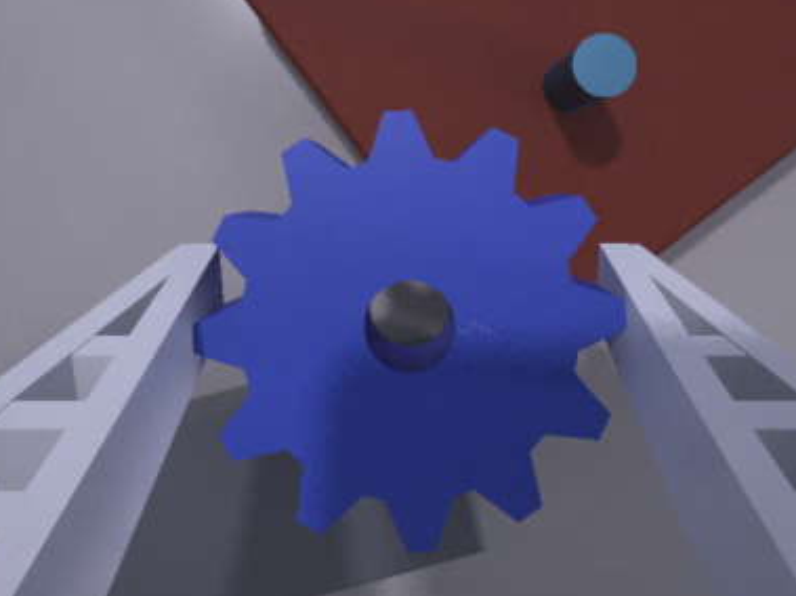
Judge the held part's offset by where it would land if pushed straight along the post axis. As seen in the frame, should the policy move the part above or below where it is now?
Above
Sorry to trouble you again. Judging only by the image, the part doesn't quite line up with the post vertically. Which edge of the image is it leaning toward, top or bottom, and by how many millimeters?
Bottom, 21.0 mm
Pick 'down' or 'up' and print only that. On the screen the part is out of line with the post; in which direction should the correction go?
up
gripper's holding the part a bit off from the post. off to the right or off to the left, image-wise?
to the left
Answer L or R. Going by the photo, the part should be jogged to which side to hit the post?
R
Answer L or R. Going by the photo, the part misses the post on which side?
L
